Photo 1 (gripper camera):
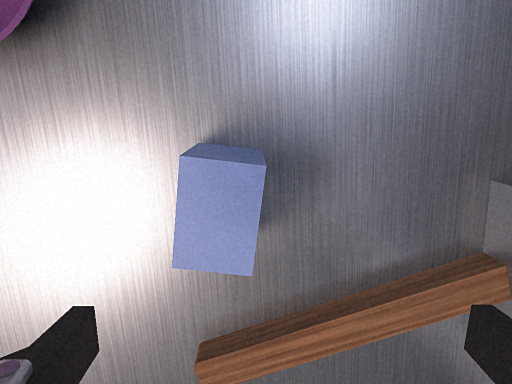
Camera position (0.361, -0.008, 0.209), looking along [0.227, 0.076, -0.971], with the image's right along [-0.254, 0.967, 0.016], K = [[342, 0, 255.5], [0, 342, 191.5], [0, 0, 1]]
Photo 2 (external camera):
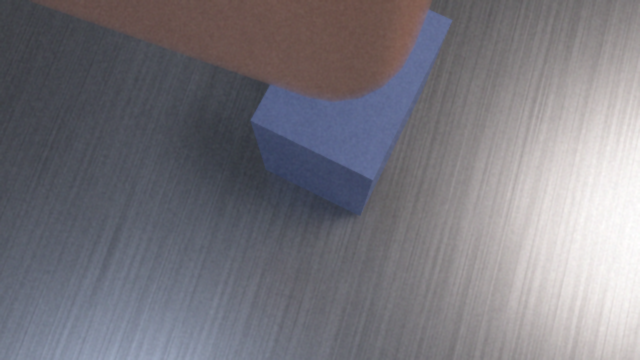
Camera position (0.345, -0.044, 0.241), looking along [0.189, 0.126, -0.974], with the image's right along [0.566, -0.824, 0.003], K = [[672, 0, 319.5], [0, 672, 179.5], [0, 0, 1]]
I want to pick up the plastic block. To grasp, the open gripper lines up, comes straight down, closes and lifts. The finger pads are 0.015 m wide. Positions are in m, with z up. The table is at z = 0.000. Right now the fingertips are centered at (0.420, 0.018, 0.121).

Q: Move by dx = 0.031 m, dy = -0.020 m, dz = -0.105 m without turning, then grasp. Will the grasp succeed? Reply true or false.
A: false
